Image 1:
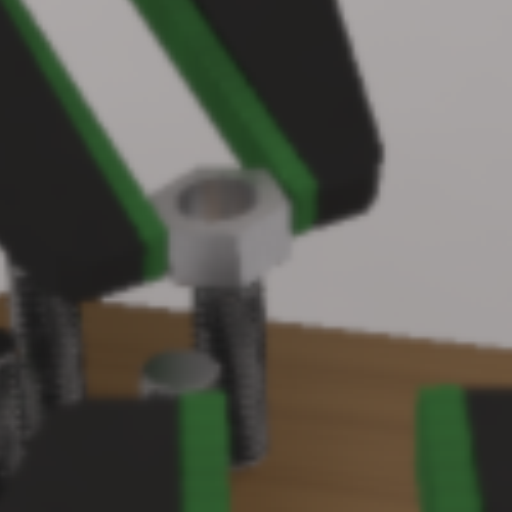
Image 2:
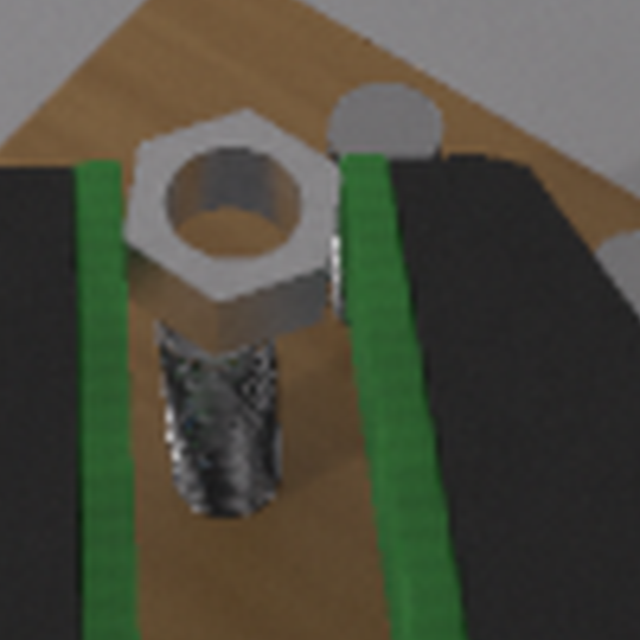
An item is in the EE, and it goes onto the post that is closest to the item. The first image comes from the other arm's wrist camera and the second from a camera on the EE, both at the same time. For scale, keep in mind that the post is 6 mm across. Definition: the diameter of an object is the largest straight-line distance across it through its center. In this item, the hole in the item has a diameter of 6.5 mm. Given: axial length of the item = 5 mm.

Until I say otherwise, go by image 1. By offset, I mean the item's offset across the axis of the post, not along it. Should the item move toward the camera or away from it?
away
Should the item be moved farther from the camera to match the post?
Yes
